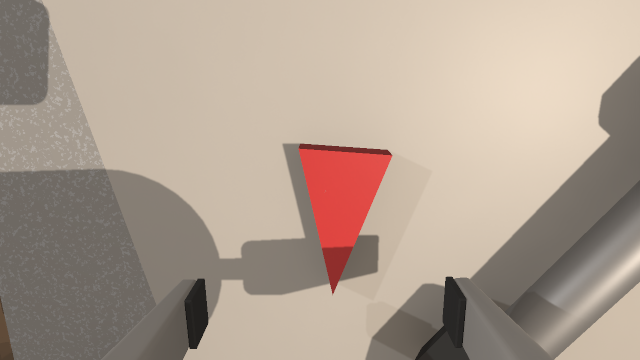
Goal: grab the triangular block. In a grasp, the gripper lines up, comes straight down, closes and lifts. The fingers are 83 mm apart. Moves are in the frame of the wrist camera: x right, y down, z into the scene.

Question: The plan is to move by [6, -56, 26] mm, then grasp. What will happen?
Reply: It's held firmly, and lifts cleanly.

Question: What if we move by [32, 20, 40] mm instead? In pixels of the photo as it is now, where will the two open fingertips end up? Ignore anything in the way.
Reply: [303, 317] and [488, 316]

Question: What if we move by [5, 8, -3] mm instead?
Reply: [218, 327] and [460, 325]

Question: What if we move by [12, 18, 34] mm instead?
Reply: [257, 319] and [447, 318]

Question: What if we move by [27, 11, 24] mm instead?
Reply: [289, 308] and [491, 307]

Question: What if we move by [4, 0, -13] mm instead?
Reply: [209, 312] and [469, 311]
